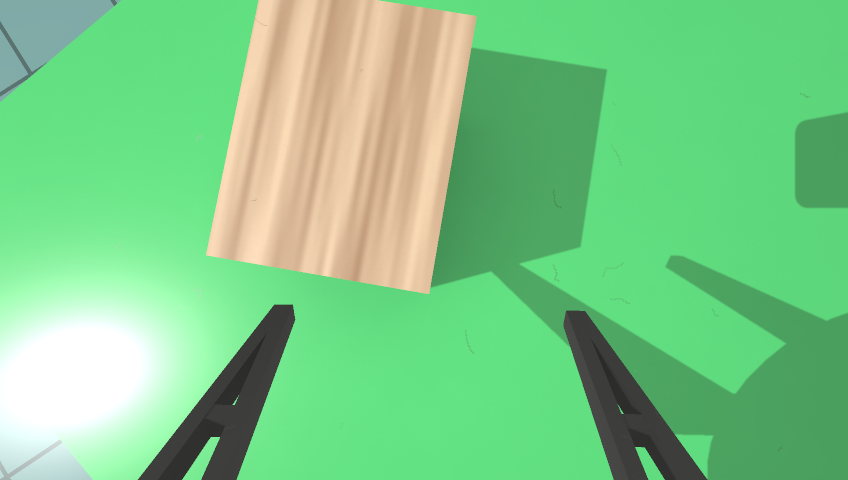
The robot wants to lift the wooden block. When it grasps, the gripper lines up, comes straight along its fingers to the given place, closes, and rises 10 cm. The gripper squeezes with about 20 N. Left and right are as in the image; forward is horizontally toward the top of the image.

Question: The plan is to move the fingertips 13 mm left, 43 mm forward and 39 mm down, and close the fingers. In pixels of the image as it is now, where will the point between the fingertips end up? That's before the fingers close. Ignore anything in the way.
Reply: (383, 157)

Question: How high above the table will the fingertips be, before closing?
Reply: 29 mm

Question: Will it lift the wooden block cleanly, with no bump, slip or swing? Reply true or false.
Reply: false

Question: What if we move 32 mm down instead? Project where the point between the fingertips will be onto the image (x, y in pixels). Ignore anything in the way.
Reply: (429, 306)

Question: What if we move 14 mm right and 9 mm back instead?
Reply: (497, 358)

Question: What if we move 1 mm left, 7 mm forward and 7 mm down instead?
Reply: (423, 282)

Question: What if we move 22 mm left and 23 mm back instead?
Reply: (322, 424)

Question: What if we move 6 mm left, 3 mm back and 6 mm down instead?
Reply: (400, 328)

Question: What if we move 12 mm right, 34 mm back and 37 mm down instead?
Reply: (473, 427)

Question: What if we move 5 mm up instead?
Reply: (428, 317)
